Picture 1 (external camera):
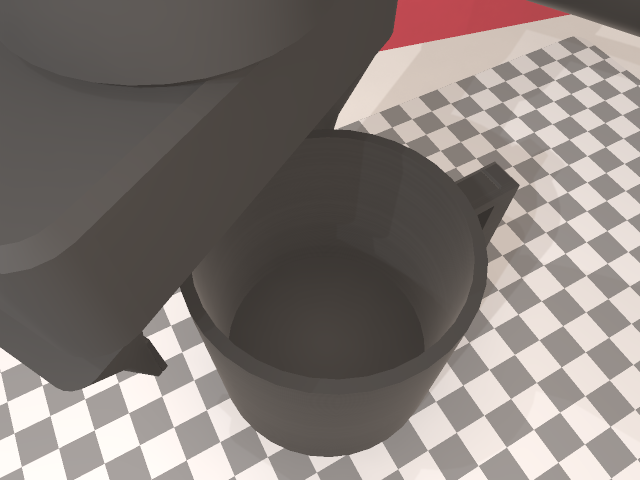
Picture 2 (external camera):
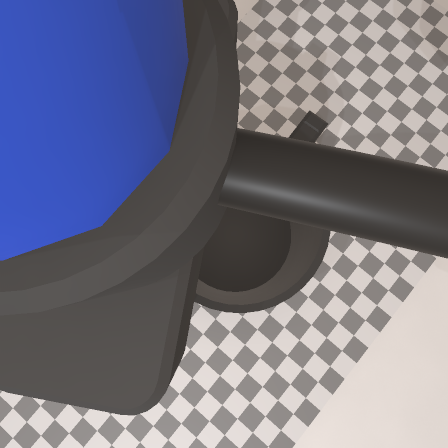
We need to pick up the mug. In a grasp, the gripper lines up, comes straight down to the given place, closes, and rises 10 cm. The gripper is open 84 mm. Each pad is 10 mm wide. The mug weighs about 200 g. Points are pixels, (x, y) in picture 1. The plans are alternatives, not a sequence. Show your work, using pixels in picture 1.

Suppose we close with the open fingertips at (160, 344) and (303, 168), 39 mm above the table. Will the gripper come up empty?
Way in: clear.
The fingers overlap it by 37 mm from their tips.
They meet a corner or a slope.
That's too steep for friction to hold.
Answer: Yes

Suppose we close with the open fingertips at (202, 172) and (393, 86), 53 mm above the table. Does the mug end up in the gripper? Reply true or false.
Way in: clear.
Between the pads: nothing. They close 13 mm to the side of it.
Answer: false
